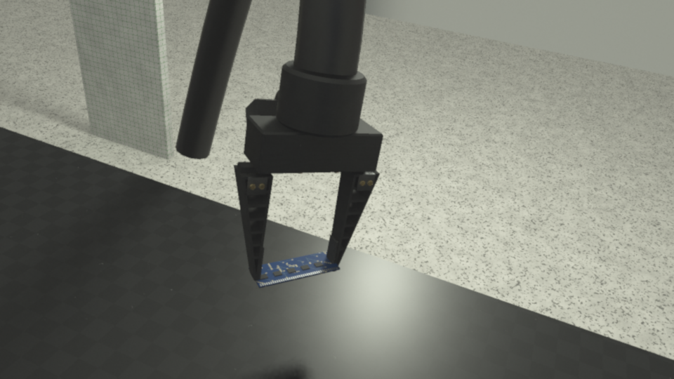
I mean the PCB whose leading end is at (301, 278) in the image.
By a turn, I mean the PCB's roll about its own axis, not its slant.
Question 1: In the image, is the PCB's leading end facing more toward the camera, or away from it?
Toward

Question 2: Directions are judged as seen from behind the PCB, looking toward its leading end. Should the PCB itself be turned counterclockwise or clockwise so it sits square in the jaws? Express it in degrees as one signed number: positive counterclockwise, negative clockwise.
7.2
